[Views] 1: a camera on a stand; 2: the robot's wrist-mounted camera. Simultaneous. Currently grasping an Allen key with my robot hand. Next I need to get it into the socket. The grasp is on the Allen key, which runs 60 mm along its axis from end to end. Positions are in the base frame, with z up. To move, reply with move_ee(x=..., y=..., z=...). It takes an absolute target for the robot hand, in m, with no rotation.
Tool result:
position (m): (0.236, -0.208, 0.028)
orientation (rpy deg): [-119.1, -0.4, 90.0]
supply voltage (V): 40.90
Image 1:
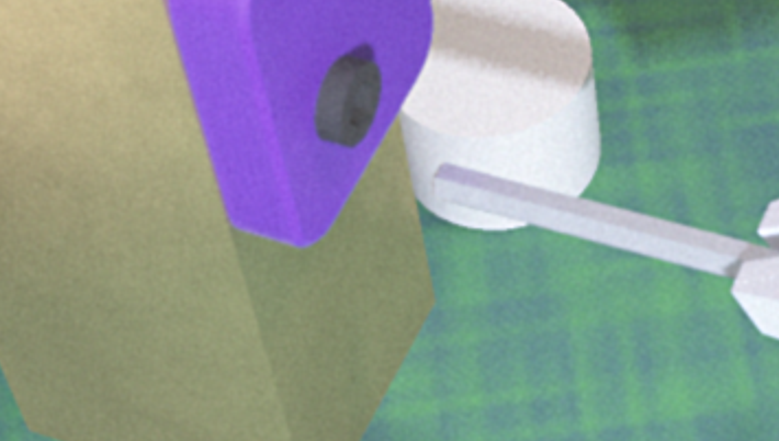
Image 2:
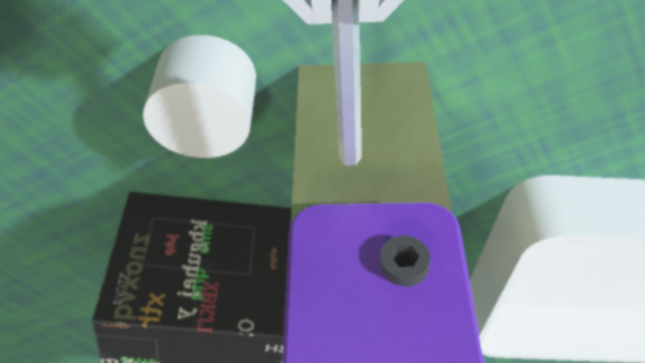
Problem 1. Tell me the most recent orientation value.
[-119.1, -0.4, 90.0]
